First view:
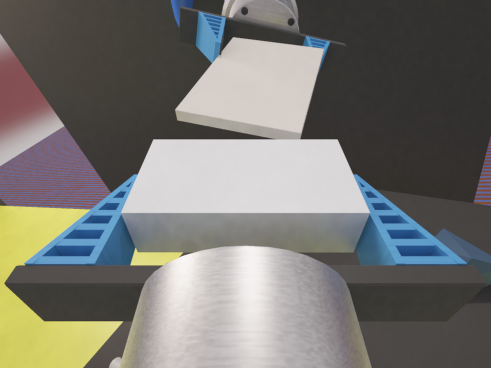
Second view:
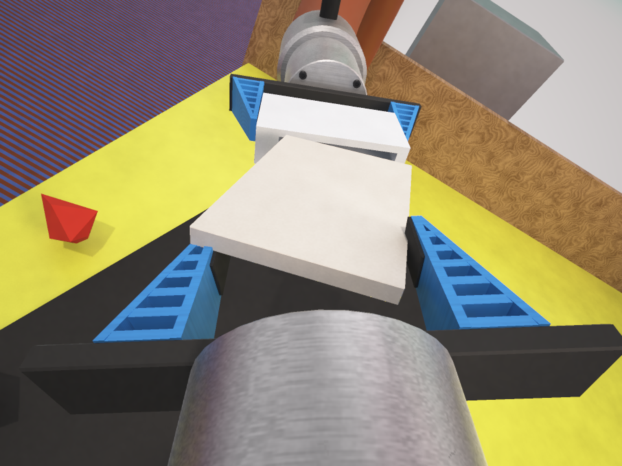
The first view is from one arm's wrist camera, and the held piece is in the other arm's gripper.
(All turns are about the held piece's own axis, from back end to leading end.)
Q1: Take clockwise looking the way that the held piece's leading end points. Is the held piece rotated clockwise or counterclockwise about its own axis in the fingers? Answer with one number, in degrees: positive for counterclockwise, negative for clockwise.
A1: -12
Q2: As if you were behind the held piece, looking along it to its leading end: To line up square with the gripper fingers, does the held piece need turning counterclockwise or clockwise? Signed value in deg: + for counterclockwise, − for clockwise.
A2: +12
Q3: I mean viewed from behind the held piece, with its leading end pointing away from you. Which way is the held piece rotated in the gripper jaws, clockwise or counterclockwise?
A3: clockwise
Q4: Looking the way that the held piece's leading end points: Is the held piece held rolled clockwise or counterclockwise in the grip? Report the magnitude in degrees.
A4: 12 deg clockwise
